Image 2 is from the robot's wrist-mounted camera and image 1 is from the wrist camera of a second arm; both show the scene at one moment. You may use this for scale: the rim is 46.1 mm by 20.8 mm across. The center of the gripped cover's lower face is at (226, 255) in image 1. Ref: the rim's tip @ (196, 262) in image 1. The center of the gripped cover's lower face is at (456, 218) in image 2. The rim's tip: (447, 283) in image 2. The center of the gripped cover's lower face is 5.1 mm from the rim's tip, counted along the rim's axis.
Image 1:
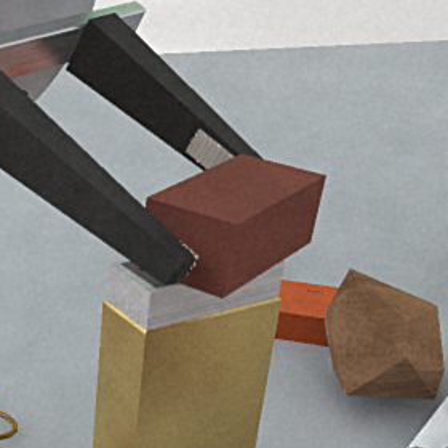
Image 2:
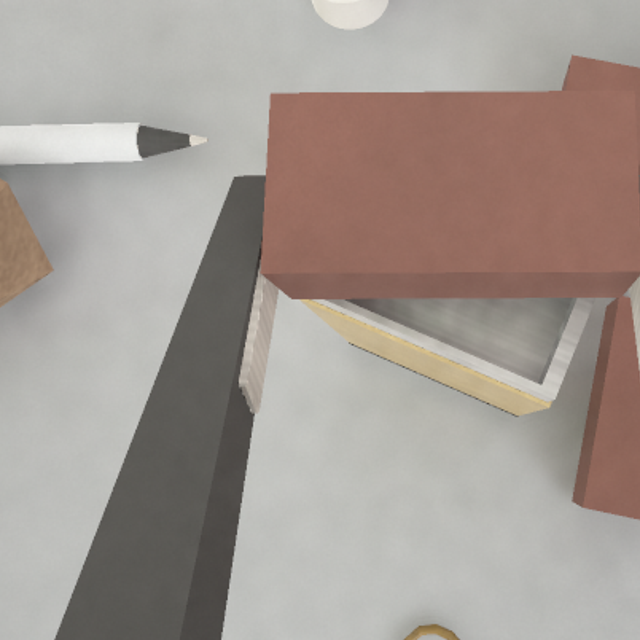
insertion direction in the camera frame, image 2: [-0.02, 0.21, 0.98]

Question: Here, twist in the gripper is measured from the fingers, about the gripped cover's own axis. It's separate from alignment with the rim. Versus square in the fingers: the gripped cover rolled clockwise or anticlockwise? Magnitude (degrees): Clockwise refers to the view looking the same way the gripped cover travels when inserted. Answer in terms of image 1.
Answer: 0 degrees

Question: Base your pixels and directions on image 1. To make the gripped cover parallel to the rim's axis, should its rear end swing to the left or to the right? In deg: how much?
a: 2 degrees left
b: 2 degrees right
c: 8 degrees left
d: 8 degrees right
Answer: a

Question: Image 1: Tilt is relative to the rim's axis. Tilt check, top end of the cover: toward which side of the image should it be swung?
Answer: Left

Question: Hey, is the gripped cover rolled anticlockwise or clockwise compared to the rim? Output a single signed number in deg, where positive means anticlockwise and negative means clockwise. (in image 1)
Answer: 23
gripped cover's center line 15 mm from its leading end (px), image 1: (236, 204)

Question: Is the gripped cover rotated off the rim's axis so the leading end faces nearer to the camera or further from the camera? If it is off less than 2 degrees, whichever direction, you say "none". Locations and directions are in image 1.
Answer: none
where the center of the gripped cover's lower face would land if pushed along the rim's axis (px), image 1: (224, 272)

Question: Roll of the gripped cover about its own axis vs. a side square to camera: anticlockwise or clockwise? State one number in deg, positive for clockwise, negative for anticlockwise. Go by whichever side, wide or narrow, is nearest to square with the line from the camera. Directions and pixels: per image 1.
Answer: 25
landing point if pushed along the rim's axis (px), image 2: (456, 225)
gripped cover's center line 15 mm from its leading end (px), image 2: (453, 191)
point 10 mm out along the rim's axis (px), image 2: (447, 272)
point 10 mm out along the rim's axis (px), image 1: (200, 229)

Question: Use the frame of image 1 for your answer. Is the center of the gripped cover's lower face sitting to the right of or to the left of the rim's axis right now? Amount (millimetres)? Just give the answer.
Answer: 8 mm right

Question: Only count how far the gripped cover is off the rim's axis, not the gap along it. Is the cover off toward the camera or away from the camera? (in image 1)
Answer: toward the camera

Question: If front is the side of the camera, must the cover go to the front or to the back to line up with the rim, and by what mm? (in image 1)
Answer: To the back, 6 mm.

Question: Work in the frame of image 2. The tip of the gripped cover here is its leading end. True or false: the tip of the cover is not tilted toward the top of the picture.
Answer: True

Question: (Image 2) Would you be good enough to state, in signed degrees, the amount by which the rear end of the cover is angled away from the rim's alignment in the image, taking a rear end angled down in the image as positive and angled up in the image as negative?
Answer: -2°

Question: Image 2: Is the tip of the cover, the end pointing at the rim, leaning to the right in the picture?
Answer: Yes
